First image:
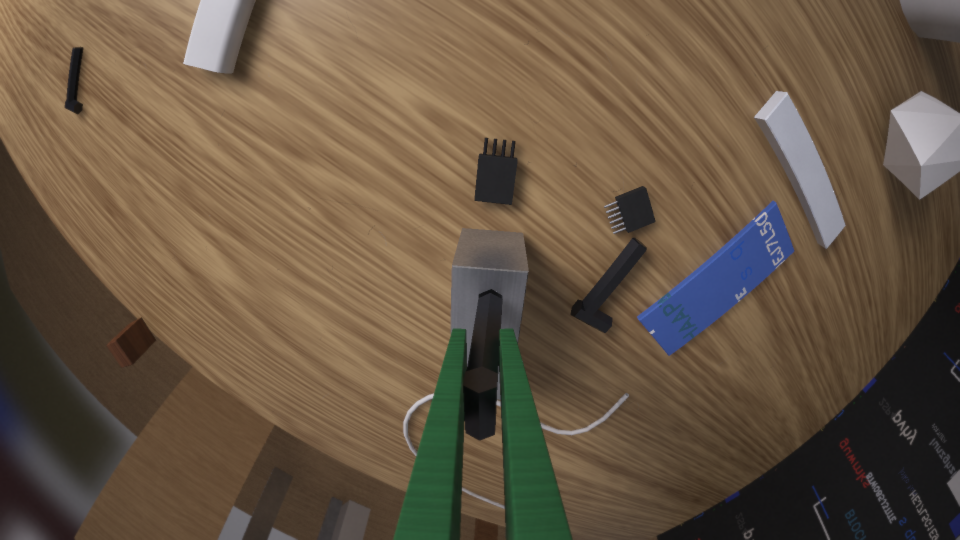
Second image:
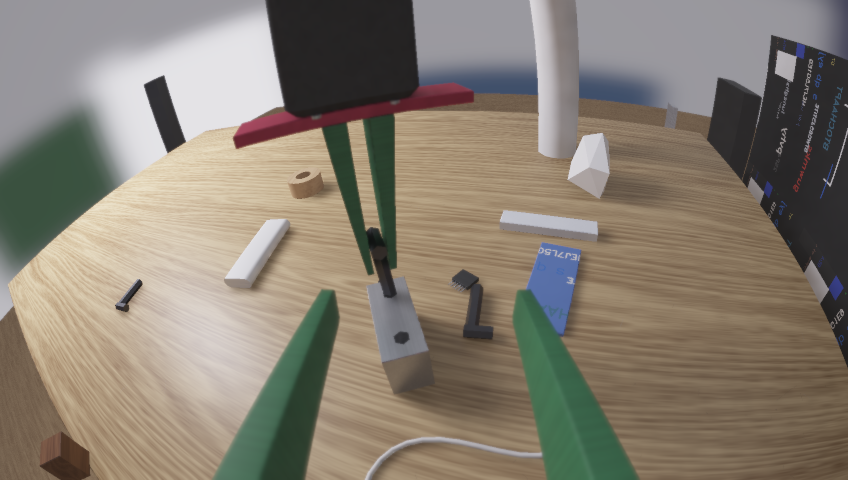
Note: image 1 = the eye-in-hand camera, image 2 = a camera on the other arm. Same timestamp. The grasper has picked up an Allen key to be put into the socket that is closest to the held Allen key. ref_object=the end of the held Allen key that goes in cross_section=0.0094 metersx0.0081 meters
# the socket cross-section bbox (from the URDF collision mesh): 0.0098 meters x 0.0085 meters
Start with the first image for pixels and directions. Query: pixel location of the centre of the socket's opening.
x=490, y=300

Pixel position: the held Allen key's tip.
x=490, y=303

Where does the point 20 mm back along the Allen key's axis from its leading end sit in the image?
x=486, y=339

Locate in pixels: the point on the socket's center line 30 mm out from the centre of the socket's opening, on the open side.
x=487, y=357

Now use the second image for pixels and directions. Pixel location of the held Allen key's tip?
x=389, y=291

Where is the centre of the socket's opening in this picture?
x=389, y=293

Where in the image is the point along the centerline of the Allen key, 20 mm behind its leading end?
x=382, y=267

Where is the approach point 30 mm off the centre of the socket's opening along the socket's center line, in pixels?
x=380, y=256

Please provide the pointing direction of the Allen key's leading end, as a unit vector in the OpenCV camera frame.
[0.14, 0.79, 0.60]

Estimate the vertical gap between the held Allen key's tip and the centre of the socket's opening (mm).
1.7

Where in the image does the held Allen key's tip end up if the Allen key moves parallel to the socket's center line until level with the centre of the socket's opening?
x=389, y=293

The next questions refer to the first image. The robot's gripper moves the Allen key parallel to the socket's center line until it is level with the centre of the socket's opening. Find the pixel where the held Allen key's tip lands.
x=490, y=301

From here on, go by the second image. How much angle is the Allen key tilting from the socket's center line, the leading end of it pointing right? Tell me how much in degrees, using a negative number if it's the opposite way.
2

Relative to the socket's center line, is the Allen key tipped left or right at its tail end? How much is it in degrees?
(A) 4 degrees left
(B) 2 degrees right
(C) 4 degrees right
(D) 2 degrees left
D

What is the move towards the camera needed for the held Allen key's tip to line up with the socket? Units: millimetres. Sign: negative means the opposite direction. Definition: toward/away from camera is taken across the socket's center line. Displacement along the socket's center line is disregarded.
0.0

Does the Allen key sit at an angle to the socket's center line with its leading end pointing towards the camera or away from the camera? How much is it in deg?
0 degrees
